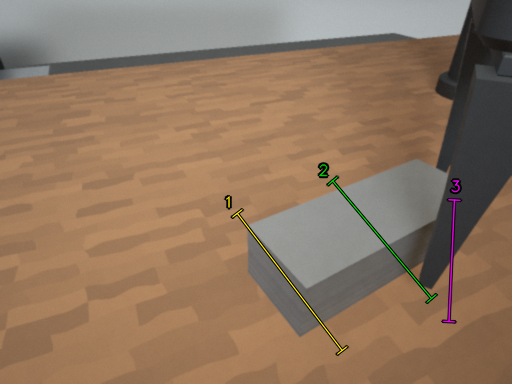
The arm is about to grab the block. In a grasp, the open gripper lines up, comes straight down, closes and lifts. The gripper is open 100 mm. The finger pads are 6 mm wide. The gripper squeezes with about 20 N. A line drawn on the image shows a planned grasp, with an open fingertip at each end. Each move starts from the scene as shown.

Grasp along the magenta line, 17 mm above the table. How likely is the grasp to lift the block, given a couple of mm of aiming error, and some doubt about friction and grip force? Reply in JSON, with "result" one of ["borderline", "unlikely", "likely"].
{"result": "unlikely"}

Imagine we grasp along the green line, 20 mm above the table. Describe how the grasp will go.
It's held firmly, and lifts cleanly.
